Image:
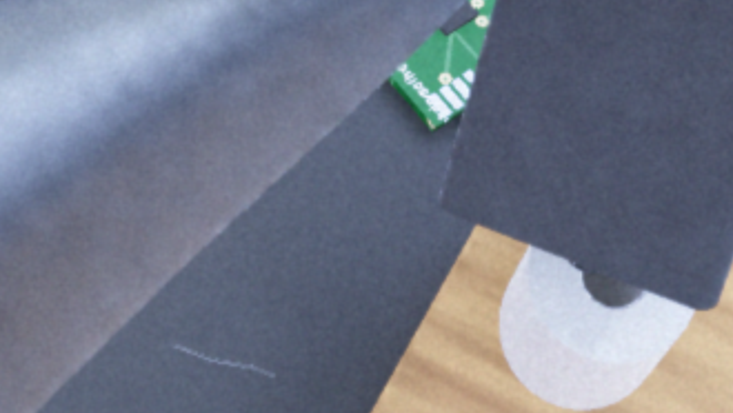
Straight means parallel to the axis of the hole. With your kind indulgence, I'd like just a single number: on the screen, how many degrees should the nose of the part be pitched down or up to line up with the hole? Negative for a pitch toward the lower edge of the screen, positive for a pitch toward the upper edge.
+17.5°

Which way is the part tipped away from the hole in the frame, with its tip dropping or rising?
dropping

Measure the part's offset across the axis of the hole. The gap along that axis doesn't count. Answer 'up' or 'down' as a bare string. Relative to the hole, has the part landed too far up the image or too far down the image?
up

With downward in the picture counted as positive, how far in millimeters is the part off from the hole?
-1 mm

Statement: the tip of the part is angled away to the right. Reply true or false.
true

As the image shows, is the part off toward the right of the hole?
No
